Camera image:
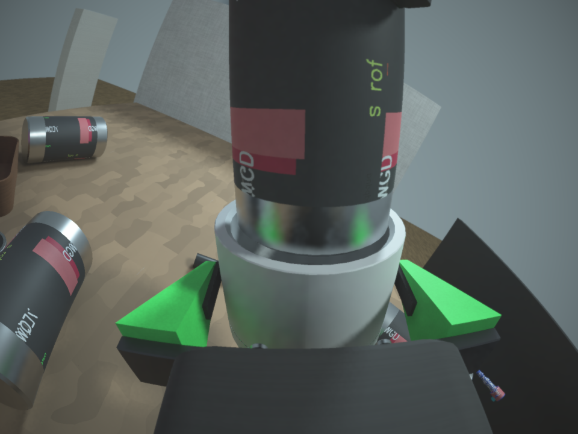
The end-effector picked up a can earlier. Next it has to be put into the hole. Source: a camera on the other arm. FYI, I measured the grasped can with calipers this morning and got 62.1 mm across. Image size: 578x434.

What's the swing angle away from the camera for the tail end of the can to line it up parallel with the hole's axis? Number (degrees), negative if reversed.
0
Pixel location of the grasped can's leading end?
(312, 218)
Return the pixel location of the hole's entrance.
(310, 216)
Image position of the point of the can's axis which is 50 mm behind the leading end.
(316, 93)
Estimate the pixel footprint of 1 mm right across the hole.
2.4
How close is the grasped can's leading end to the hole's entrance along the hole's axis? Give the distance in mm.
0.5 mm
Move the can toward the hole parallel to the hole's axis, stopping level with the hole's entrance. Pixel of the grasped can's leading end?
(312, 219)
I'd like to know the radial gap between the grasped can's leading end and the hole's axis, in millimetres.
2.9 mm
